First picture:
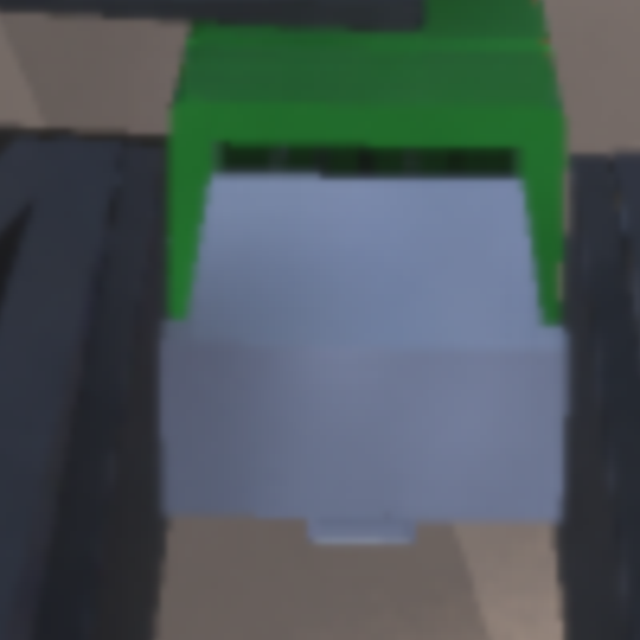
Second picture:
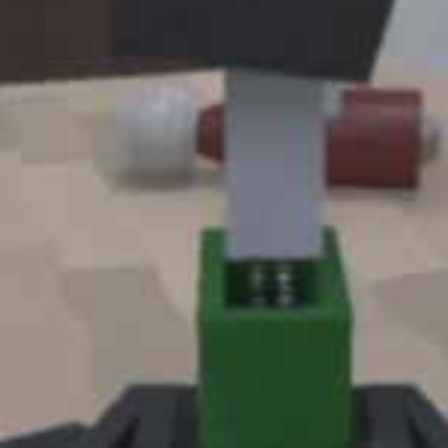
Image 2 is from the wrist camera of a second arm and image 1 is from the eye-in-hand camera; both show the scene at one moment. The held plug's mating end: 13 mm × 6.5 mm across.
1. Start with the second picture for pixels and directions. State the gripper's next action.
It's lined up and straight, so guide it straight in.

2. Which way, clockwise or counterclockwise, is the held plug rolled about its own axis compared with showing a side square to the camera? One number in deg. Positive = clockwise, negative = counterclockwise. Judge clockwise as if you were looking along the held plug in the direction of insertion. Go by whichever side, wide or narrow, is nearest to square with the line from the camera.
-2
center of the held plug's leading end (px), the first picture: [365, 247]
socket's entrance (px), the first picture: [365, 219]
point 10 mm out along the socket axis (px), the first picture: [364, 305]
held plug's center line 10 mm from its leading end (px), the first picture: [364, 337]
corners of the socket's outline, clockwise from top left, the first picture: [211, 141], [522, 147], [517, 294], [211, 288]
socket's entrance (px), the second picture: [271, 269]
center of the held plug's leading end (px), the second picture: [271, 225]
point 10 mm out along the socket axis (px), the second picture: [271, 138]
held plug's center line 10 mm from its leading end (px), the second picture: [271, 91]
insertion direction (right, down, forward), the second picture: [0.00, 0.98, 0.20]
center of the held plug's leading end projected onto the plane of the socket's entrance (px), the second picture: [271, 269]
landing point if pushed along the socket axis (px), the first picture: [365, 219]
